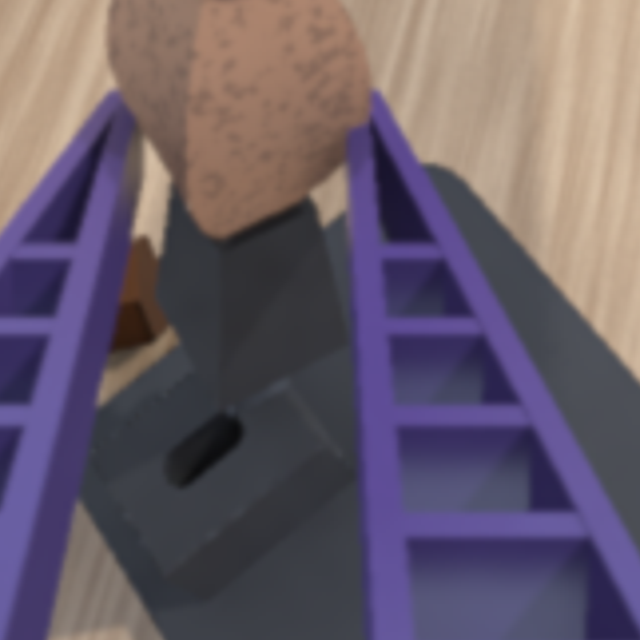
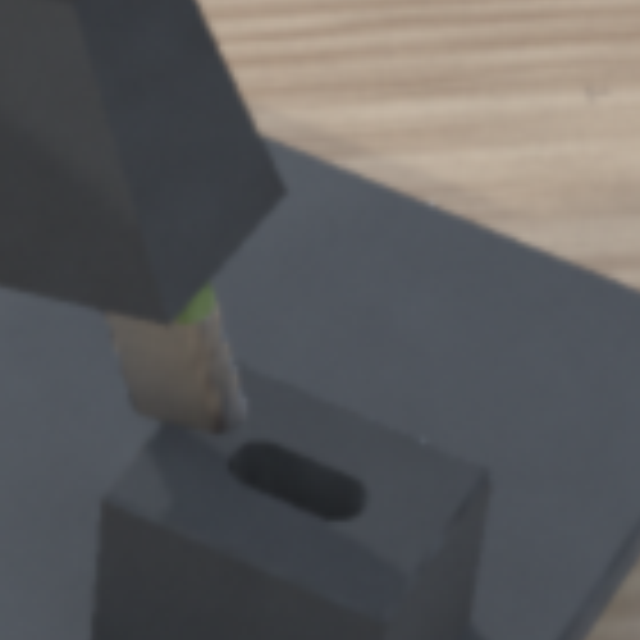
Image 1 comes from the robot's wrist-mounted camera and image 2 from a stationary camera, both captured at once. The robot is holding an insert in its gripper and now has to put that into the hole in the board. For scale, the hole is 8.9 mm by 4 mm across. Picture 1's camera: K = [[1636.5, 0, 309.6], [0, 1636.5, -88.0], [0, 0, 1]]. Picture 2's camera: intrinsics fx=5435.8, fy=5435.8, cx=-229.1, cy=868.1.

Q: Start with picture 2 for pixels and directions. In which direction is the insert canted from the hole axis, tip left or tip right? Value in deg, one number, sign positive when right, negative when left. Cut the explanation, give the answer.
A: 17

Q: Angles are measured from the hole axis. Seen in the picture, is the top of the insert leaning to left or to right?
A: left

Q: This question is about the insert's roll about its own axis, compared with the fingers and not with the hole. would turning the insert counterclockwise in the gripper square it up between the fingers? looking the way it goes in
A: no

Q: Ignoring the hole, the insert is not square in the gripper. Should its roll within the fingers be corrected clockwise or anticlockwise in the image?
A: Clockwise

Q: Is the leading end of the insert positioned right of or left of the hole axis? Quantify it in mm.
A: Left, 6.9 mm

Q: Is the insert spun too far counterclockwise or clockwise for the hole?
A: Clockwise

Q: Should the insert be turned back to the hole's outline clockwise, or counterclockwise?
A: counterclockwise

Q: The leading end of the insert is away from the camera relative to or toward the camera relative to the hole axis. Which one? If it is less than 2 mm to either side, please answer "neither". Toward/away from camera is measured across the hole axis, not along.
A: Away

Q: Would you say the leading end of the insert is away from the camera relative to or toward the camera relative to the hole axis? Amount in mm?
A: Away, 2.6 mm

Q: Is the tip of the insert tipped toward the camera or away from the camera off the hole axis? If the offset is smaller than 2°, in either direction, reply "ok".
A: Toward
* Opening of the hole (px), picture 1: x=203, y=449
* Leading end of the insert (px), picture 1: x=254, y=389
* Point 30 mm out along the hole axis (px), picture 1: x=89, y=362
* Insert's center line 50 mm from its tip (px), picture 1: x=237, y=69
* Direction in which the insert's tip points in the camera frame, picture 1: [0.00, 0.68, 0.74]
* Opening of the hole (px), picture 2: x=298, y=480
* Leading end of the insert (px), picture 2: x=189, y=410
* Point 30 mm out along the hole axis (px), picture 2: x=341, y=117
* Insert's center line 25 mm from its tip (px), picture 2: x=91, y=78
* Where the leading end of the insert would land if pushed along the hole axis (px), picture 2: x=187, y=438
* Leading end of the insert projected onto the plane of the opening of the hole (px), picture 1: x=261, y=396

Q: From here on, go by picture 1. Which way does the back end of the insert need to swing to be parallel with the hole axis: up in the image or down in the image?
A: Down

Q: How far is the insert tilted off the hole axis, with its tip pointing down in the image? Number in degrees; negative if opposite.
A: 11
